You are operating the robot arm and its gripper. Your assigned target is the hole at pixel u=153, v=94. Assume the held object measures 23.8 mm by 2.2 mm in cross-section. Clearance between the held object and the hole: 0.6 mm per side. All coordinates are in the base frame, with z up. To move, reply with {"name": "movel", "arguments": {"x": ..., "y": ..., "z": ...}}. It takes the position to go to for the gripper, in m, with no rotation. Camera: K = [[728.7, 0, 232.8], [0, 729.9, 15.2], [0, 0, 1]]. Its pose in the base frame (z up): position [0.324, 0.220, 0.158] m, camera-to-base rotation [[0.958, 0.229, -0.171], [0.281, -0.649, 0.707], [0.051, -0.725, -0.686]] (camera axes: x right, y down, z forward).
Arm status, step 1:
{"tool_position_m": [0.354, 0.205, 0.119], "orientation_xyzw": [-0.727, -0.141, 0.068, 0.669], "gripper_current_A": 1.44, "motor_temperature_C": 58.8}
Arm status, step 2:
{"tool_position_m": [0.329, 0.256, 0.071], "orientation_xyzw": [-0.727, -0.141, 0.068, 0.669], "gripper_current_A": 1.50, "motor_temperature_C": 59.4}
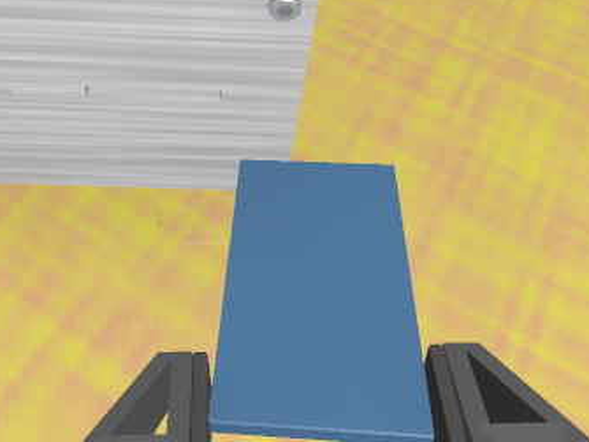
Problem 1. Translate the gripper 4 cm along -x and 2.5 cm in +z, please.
{"name": "movel", "arguments": {"x": 0.289, "y": 0.256, "z": 0.096}}
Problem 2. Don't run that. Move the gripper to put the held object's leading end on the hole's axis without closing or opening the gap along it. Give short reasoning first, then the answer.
Now at [0.329, 0.256, 0.071]
Move by [-0.026, -0.008, -0.009]
x: 0.329 - 0.026 = 0.303
y: 0.256 - 0.008 = 0.248
z: 0.071 - 0.009 = 0.062
Final answer: {"name": "movel", "arguments": {"x": 0.303, "y": 0.248, "z": 0.062}}
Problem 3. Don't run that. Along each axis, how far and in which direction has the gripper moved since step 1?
[-0.025, 0.051, -0.048]
